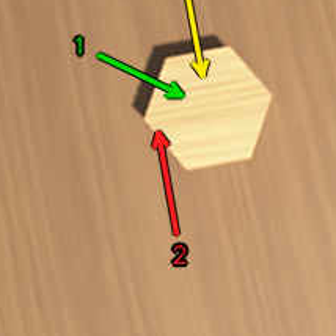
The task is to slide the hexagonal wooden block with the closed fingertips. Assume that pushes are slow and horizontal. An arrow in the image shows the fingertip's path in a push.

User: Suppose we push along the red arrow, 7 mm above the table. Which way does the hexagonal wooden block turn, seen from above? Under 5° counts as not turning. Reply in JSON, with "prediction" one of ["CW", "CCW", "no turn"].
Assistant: {"prediction": "CW"}
